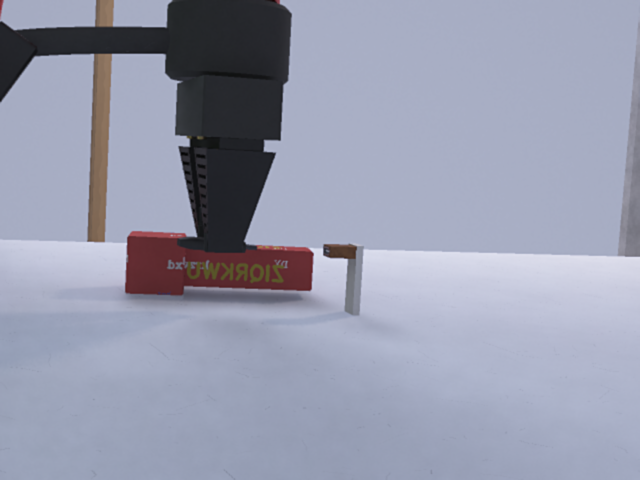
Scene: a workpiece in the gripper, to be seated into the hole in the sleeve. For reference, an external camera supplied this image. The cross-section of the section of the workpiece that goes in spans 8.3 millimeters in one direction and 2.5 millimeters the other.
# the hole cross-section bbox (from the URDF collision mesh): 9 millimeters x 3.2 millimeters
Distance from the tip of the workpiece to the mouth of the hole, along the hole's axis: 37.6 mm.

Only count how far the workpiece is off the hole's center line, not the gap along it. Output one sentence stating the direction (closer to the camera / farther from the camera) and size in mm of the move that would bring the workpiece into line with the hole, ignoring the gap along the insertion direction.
Move it 12.1 mm closer to the camera.
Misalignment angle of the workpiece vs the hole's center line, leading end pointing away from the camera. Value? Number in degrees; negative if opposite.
0
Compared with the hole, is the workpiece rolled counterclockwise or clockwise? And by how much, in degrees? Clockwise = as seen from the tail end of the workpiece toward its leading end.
Can't tell exactly from this view: somewhere between 27° clockwise and 5° counterclockwise. A closer look or another angle would help.
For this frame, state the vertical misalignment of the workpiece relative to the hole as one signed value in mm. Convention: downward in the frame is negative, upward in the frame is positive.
+1.0 mm
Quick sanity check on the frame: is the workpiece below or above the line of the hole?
Above
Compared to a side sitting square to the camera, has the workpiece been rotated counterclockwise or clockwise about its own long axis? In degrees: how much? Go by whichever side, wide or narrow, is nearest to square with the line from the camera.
Unclear from this view: somewhere between 31° clockwise and 1° counterclockwise. I'd look again from closer, or from another side.
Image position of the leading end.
(255, 247)
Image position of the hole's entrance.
(326, 251)
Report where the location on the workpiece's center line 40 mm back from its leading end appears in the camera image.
(184, 242)
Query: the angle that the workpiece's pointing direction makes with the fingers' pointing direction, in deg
87°
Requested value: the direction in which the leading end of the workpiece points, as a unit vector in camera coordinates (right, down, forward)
[0.95, 0.07, 0.31]
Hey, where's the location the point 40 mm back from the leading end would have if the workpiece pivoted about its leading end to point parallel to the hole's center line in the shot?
(184, 245)
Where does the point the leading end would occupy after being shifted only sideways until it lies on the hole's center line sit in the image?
(261, 249)
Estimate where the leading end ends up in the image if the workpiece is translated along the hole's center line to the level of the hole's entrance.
(319, 249)
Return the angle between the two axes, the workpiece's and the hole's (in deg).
2°
